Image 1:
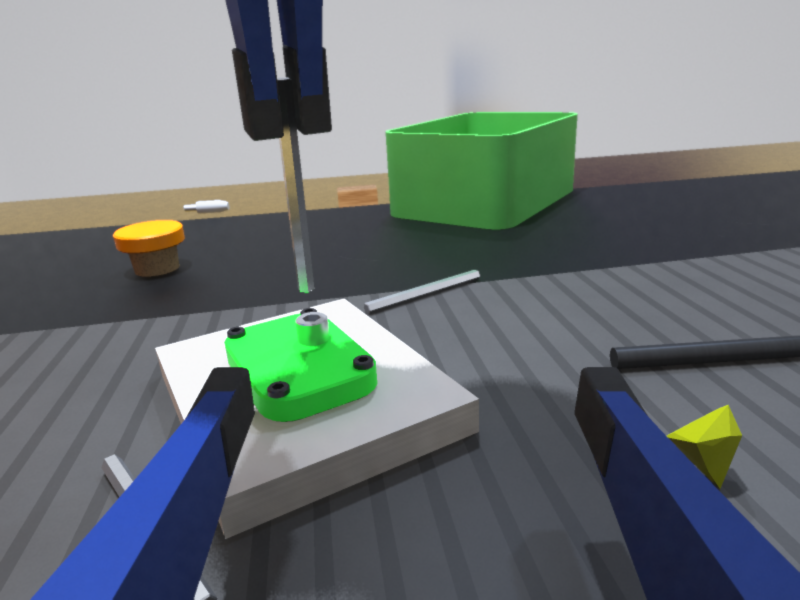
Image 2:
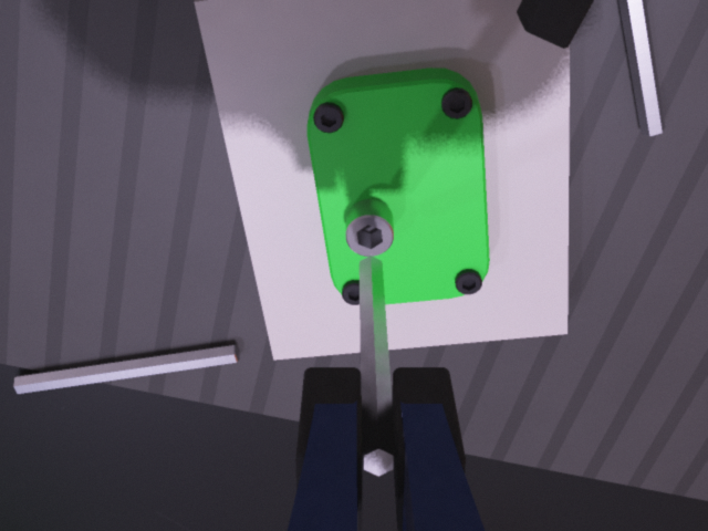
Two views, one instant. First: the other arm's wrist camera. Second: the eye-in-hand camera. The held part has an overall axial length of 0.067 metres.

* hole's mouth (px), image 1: [311, 318]
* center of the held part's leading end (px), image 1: [306, 289]
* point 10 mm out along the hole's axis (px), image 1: [308, 290]
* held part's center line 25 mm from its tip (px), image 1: [297, 219]
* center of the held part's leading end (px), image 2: [370, 266]
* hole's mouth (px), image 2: [369, 237]
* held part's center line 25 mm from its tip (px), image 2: [373, 323]
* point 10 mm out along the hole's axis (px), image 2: [369, 260]
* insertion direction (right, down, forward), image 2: [0.02, -0.54, 0.84]
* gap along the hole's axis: 10 mm
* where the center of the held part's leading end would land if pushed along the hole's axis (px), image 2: [370, 242]
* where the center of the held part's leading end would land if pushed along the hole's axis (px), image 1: [309, 316]
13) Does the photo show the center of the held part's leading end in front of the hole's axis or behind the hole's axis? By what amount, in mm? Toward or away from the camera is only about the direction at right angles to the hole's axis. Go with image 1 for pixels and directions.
behind, 1 mm
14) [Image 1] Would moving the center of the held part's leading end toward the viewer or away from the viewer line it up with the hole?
toward
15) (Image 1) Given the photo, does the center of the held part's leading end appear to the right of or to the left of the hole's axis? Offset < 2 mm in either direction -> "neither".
neither
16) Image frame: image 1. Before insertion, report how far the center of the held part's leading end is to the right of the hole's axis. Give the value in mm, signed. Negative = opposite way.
-1
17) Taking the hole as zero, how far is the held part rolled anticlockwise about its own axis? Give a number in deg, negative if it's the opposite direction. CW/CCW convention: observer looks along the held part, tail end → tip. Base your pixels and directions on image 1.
-7.1
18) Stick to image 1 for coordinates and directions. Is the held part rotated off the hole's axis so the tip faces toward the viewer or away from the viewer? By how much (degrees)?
away, 7.1°
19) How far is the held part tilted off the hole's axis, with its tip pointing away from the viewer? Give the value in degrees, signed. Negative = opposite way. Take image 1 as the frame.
+7.1
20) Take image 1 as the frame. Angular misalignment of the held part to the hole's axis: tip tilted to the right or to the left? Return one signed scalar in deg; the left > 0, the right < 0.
+0.5
